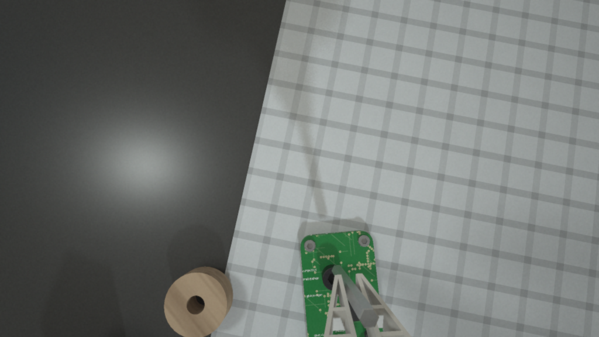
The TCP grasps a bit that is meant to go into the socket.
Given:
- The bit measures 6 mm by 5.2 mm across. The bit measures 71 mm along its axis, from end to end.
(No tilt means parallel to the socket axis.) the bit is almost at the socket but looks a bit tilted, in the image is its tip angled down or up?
its tip is angled down.
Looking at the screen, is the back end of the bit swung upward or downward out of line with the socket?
upward
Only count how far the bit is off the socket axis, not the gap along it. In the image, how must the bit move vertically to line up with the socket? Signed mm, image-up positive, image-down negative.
-5.9 mm
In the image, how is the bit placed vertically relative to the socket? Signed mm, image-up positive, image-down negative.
+5.9 mm
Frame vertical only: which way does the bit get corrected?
Toward the bottom
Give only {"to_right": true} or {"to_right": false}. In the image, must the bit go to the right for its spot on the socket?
{"to_right": false}
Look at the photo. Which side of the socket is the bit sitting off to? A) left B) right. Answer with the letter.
B
